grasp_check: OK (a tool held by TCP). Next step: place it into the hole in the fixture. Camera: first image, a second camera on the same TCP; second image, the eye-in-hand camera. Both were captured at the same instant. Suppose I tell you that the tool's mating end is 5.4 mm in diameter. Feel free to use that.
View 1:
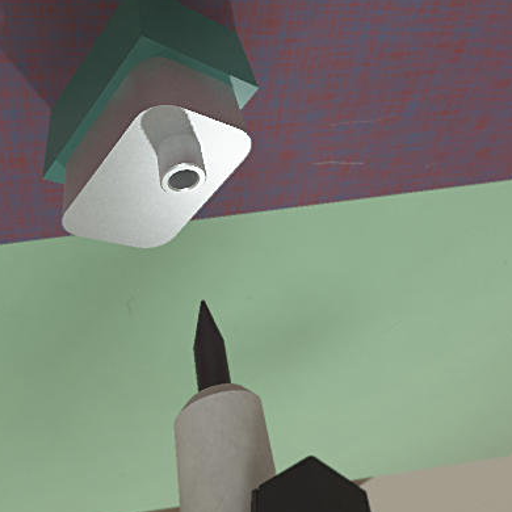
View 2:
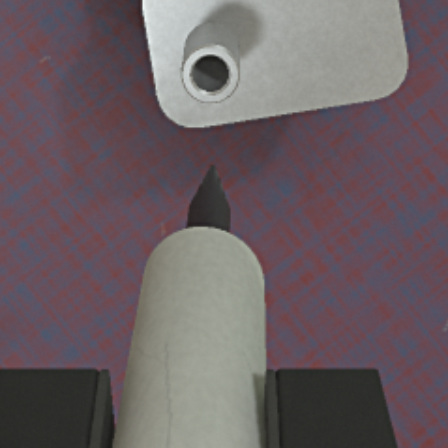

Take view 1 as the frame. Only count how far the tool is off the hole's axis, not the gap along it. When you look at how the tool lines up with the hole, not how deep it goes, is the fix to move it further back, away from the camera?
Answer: No
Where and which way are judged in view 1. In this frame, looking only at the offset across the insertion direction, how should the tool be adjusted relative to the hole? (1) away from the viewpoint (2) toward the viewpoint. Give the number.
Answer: 2
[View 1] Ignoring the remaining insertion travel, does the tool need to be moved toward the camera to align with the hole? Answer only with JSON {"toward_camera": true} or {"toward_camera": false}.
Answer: {"toward_camera": true}
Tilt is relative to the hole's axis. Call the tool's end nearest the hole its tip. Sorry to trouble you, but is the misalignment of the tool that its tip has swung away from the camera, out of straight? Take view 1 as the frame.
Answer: Yes
